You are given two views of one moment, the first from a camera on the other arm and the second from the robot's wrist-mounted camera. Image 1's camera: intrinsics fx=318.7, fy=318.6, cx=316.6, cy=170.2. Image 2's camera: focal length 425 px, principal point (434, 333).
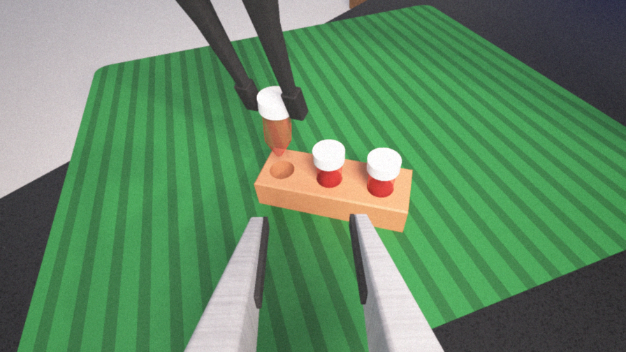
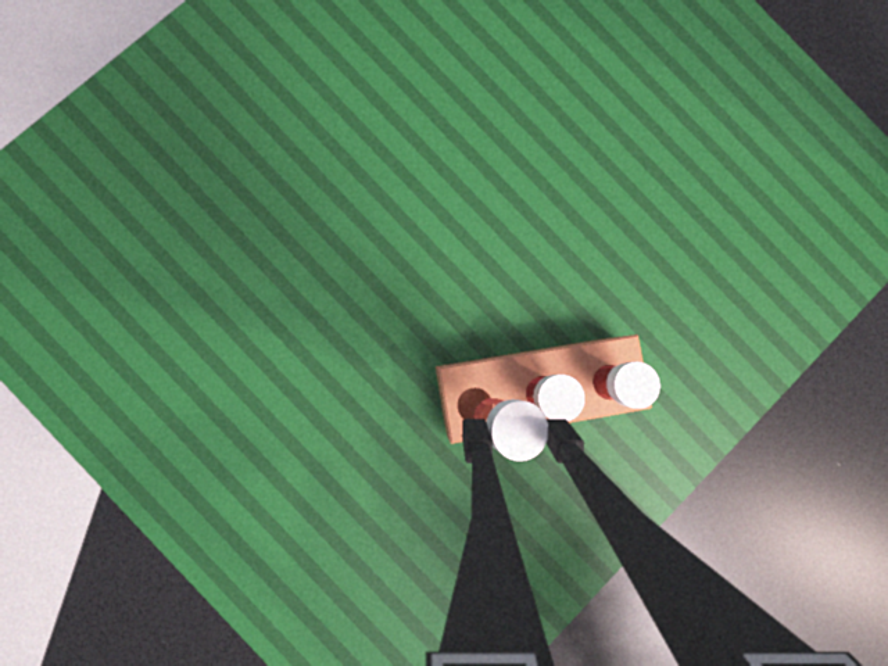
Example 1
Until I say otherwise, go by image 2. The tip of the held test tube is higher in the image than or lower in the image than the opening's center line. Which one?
lower
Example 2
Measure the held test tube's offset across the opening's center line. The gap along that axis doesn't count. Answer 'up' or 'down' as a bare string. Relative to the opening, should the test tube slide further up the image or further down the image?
up
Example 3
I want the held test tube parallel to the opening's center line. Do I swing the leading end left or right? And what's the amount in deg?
6.1 deg right
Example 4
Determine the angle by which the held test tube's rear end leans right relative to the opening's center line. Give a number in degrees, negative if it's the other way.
6.1
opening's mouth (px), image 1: (282, 169)
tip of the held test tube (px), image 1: (279, 154)
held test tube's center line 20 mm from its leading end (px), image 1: (277, 133)
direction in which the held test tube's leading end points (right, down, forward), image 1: [-0.05, 0.64, 0.77]
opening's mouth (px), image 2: (475, 405)
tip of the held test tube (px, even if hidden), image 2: (483, 413)
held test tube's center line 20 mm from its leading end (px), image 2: (496, 419)
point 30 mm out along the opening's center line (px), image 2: (485, 412)
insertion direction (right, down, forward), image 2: [-0.05, 0.06, 1.00]
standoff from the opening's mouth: 17.7 mm
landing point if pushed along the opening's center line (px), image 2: (477, 409)
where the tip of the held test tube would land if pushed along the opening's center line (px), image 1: (282, 171)
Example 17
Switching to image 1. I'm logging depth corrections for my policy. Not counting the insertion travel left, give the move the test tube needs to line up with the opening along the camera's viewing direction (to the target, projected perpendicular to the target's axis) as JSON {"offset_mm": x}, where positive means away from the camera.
{"offset_mm": 2.2}
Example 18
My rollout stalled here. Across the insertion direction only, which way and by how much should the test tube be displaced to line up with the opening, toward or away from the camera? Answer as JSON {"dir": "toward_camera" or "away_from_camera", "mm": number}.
{"dir": "away_from_camera", "mm": 2.2}
